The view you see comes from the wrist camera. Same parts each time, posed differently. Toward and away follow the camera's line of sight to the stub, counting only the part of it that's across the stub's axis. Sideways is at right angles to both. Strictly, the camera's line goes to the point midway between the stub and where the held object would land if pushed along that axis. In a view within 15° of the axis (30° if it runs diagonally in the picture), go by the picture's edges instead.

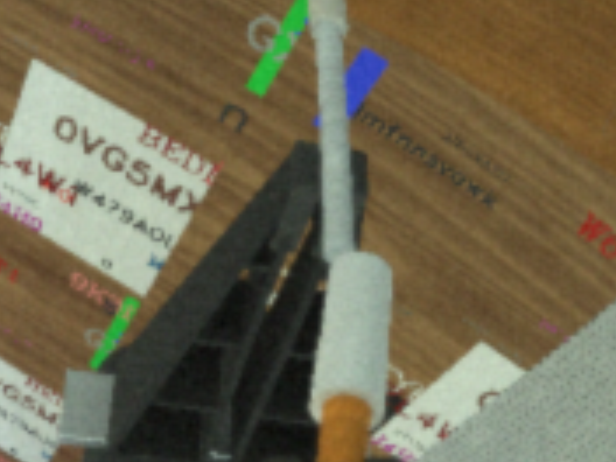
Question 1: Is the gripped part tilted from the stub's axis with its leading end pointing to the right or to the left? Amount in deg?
right, 5.7°
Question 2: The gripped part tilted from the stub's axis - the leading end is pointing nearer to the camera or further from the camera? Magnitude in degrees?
further, 10.3°
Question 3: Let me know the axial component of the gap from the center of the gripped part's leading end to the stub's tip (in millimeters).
4 mm

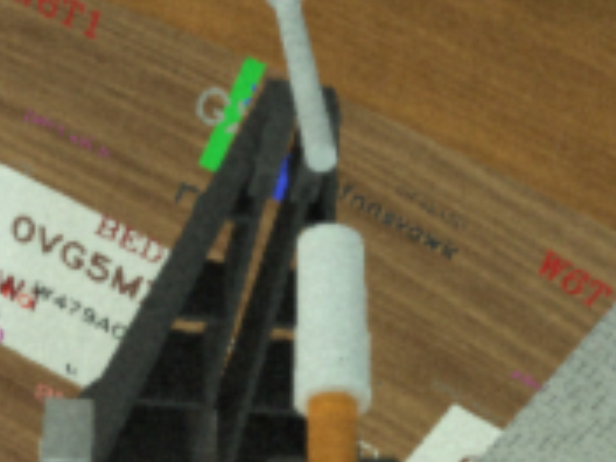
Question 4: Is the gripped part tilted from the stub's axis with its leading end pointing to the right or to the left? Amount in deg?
right, 7.6°
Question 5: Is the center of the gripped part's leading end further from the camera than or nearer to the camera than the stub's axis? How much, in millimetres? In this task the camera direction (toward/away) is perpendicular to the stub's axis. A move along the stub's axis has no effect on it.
further, 4 mm
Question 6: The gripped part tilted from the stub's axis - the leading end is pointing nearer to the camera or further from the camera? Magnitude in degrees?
nearer, 9.4°
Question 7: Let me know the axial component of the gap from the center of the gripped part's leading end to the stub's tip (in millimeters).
18 mm

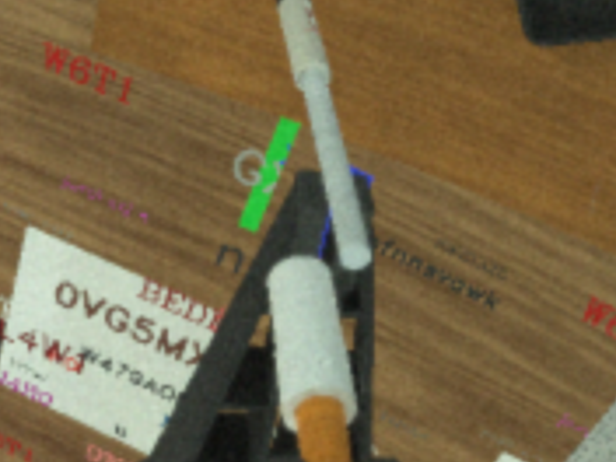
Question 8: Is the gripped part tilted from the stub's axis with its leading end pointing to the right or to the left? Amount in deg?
0.0°
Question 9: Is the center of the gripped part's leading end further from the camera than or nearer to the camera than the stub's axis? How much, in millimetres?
0 mm
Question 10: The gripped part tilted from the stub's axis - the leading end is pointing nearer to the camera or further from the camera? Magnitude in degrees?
0.0°
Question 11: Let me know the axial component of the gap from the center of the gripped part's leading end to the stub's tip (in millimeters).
3 mm

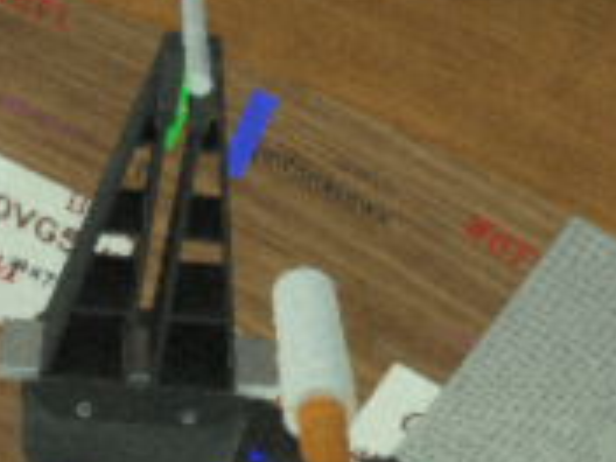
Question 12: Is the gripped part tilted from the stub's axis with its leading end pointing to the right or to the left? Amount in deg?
right, 0.5°
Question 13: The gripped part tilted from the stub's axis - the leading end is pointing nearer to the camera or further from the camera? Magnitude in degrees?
further, 5.2°
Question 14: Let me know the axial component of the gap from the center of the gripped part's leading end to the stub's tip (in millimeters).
70 mm

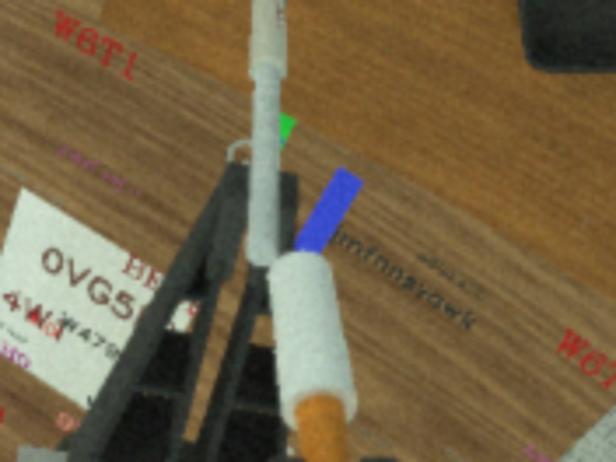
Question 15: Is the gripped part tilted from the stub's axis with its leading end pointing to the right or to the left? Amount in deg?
left, 6.1°
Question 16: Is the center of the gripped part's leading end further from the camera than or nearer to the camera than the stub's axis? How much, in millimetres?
further, 1 mm
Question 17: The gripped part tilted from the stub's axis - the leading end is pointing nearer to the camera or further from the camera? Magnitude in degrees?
nearer, 1.3°
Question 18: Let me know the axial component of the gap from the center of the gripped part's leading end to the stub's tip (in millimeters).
3 mm

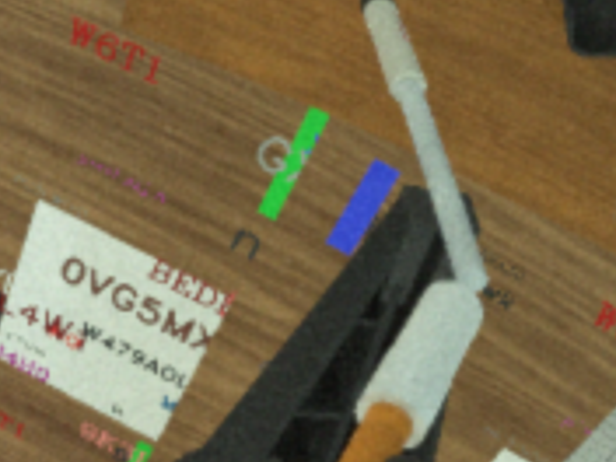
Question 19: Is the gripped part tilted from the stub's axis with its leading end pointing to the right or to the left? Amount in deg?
right, 27.6°
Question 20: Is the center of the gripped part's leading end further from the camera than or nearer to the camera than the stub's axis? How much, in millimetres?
0 mm
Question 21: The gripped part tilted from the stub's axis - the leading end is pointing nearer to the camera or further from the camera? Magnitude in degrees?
further, 15.8°
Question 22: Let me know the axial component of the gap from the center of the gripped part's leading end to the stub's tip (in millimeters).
4 mm

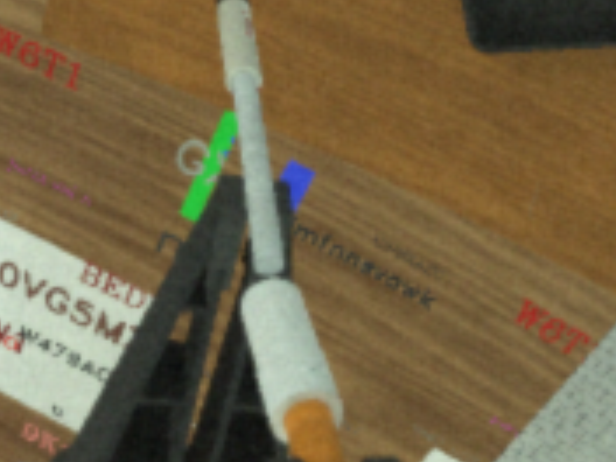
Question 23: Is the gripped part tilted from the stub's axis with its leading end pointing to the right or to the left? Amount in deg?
left, 6.7°
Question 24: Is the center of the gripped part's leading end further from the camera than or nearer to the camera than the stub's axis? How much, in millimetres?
further, 3 mm
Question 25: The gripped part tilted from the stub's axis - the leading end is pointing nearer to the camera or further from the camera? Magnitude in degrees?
further, 7.6°
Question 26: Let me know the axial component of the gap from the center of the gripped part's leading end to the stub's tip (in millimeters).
7 mm

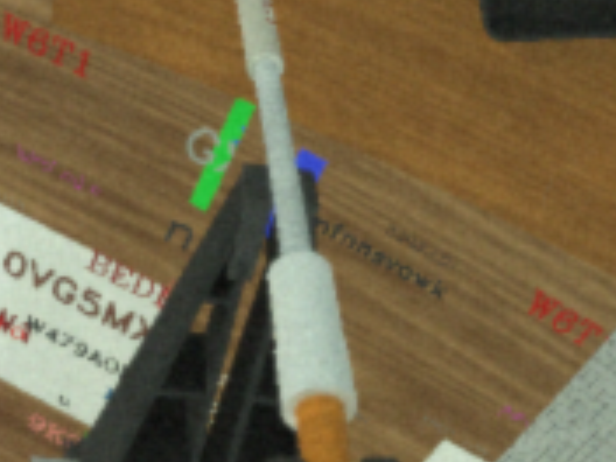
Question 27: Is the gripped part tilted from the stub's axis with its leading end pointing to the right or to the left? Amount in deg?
0.0°
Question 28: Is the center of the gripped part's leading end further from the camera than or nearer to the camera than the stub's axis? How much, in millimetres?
0 mm
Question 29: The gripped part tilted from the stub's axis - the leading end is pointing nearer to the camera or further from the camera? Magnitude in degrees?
0.0°
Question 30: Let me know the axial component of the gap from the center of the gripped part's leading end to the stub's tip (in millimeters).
5 mm
